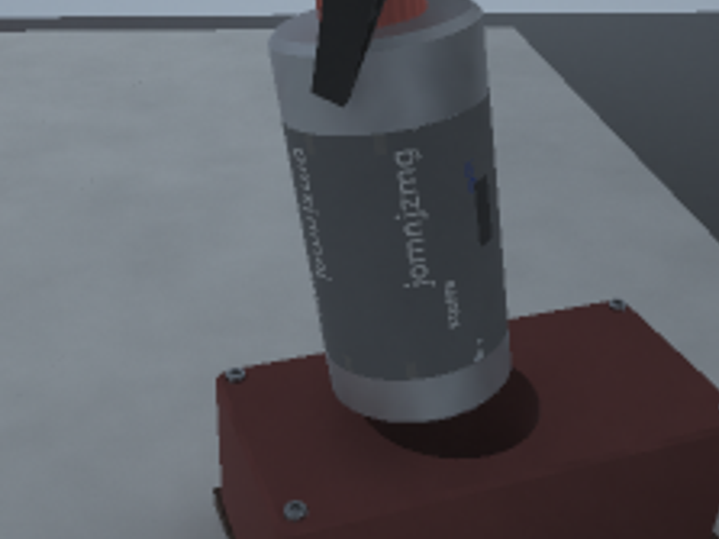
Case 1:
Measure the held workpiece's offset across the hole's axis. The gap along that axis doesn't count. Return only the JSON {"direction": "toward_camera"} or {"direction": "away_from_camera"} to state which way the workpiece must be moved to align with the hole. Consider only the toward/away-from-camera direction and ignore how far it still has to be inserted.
{"direction": "away_from_camera"}

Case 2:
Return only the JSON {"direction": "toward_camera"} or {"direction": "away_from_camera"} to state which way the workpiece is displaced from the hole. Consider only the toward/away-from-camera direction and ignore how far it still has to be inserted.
{"direction": "toward_camera"}

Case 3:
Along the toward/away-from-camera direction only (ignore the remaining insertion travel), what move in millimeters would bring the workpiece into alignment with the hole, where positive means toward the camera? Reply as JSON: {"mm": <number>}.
{"mm": -6.4}

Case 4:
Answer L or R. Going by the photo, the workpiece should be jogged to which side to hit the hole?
R

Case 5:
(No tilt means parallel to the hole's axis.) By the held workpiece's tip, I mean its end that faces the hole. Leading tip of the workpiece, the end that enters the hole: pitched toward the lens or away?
Toward the lens

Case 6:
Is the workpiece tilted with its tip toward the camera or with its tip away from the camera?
It's tilted 3° with its tip toward the camera.

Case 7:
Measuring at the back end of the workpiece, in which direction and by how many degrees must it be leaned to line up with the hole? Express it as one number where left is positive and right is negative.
-11°

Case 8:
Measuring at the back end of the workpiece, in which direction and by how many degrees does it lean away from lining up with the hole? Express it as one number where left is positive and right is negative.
+11°
